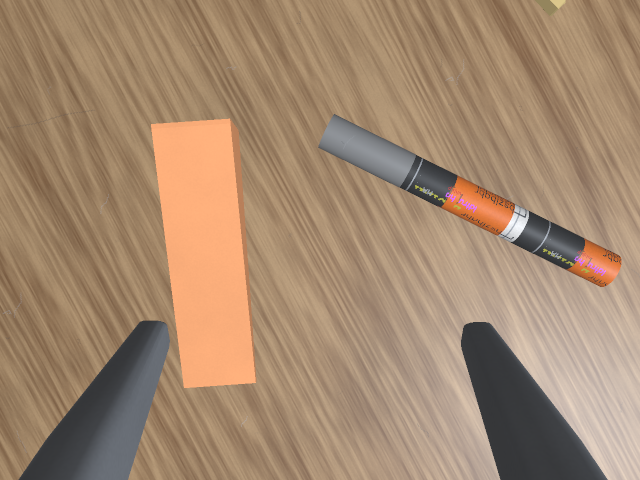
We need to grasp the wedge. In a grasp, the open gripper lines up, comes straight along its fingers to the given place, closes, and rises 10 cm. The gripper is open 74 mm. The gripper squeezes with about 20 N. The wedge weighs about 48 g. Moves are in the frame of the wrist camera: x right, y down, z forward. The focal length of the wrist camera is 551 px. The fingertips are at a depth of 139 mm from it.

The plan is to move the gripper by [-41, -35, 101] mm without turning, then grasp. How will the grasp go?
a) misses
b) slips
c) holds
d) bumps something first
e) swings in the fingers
c

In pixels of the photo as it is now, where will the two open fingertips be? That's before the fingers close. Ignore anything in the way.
[138, 212] and [308, 213]
